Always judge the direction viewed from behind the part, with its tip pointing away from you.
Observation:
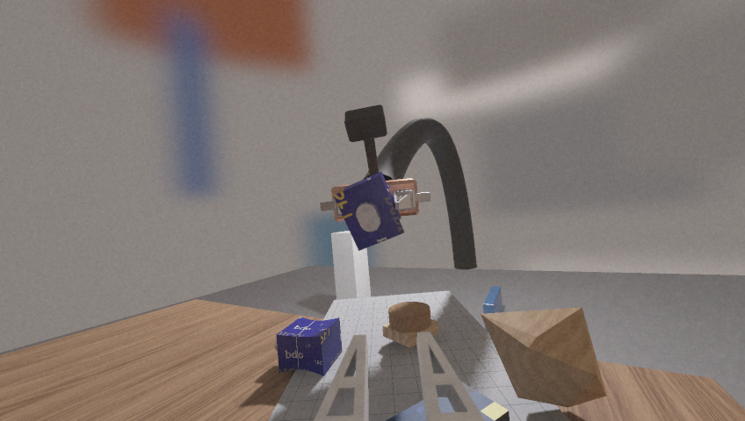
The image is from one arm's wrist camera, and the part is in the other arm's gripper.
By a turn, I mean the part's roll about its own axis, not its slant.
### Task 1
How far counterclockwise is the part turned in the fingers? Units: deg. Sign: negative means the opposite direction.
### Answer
-17.6
